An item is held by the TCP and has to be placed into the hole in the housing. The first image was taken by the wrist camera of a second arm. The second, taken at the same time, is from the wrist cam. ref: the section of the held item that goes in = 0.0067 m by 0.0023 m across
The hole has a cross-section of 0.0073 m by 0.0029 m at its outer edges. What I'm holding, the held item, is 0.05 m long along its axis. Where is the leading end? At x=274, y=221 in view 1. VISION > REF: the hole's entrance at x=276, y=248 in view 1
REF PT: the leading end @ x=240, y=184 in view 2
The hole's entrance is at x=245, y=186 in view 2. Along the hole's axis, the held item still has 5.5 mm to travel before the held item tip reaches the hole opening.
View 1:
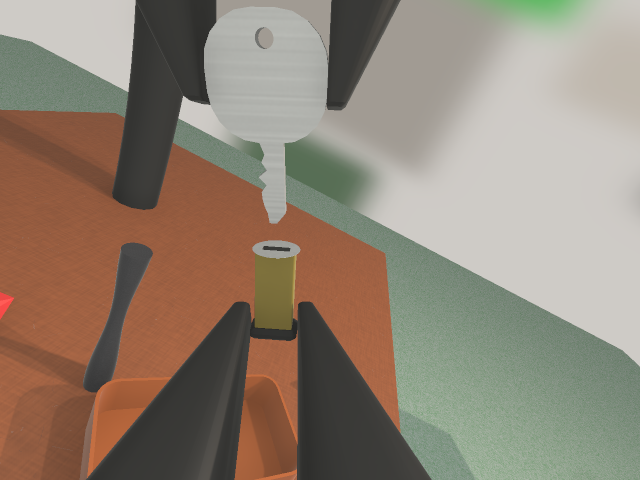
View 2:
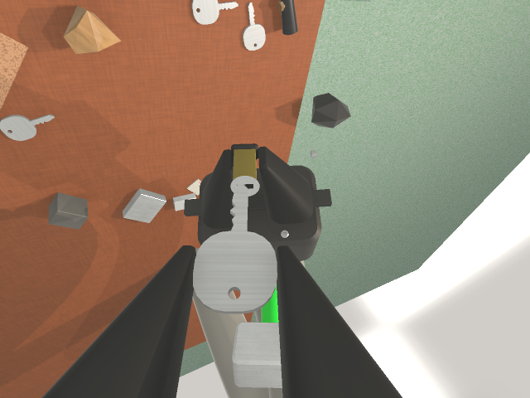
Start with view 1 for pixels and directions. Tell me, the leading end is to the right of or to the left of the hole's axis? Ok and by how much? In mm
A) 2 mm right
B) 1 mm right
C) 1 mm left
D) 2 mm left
C
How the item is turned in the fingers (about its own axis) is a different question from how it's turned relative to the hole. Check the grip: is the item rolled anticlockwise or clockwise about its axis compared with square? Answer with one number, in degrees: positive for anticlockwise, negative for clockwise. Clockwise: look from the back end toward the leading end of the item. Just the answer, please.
0
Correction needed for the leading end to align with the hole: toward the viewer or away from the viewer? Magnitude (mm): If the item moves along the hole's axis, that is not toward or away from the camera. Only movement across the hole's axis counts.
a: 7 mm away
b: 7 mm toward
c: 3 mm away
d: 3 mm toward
b
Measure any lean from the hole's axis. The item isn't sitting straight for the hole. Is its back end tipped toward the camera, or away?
Toward
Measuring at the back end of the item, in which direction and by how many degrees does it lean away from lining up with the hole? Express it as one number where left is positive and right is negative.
+4°
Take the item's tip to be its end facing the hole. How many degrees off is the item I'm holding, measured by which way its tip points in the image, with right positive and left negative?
4°
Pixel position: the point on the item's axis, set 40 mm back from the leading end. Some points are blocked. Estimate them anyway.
x=266, y=59
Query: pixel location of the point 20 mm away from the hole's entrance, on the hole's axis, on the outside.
x=278, y=173
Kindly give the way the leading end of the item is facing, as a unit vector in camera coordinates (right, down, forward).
[-0.02, 0.87, 0.49]
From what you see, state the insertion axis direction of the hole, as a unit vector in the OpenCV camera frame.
[-0.07, 0.94, 0.34]
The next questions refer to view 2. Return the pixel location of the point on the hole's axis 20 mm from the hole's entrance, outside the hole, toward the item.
x=245, y=222
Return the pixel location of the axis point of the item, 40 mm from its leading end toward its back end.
x=235, y=281
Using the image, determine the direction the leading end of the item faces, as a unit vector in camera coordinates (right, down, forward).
[-0.01, -0.83, 0.56]
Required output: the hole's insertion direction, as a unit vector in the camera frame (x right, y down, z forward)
[-0.05, -0.72, 0.69]
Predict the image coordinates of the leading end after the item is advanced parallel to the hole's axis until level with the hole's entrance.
x=240, y=175
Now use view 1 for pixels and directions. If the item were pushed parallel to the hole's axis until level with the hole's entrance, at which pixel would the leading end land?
x=273, y=240
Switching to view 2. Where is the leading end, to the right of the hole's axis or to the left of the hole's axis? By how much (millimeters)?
Left, 2 mm
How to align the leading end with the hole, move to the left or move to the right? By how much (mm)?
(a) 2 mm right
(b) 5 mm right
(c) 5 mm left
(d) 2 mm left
a
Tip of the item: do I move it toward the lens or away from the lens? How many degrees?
Away from the lens, 10°
